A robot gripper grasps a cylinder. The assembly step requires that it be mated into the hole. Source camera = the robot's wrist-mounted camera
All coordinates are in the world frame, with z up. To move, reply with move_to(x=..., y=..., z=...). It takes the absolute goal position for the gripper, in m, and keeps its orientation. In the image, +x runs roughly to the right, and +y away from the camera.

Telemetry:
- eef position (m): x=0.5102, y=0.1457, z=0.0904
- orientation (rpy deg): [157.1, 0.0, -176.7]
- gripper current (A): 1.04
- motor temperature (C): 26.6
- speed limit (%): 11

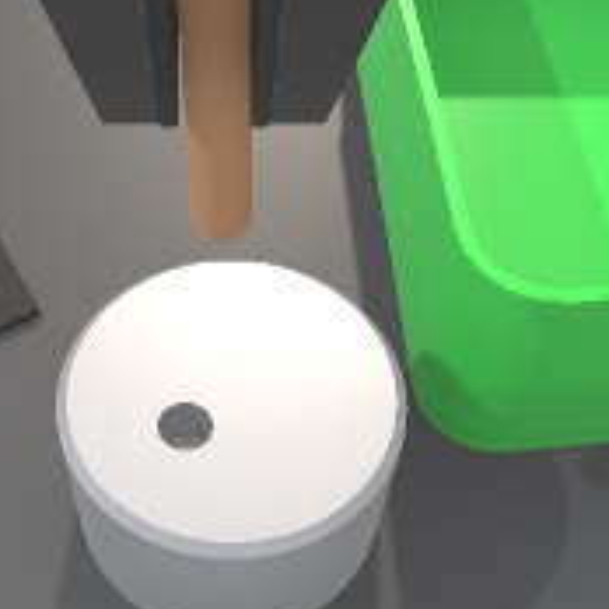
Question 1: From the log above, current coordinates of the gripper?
x=0.5102, y=0.1457, z=0.0904
